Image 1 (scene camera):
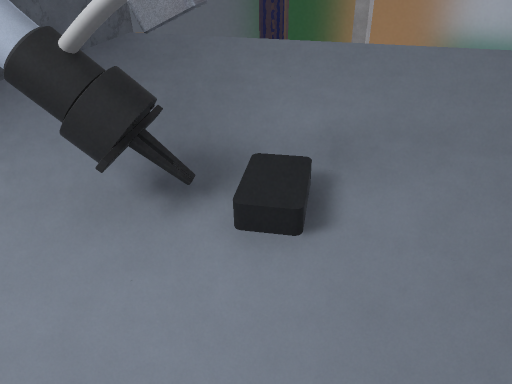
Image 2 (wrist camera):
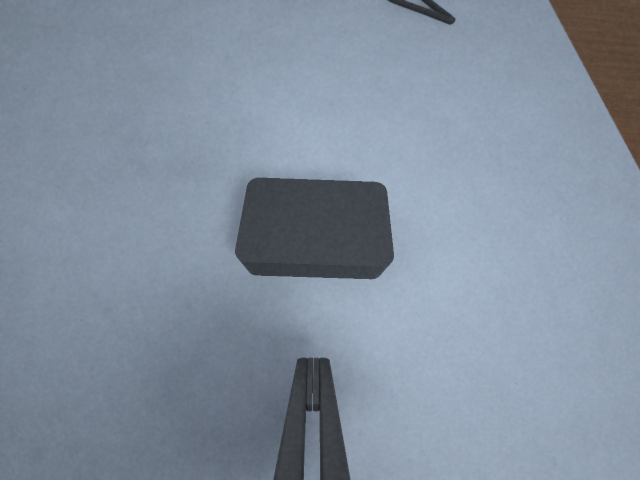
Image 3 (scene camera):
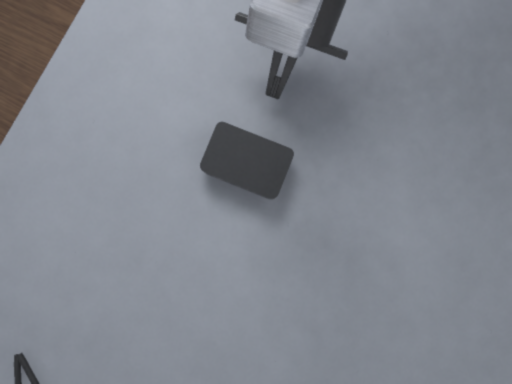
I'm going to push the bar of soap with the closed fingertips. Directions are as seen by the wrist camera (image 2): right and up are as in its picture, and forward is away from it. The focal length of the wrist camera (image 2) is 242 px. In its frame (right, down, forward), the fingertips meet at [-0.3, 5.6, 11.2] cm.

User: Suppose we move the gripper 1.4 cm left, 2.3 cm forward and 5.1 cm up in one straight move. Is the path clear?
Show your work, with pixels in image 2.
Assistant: Path of the gripper's tip: [313, 360] to [289, 248]
Height above the table: 1.6 cm to 1.6 cm
After 4.6 cm, a finger hits the bar of soap at [303, 267].
Answer: No
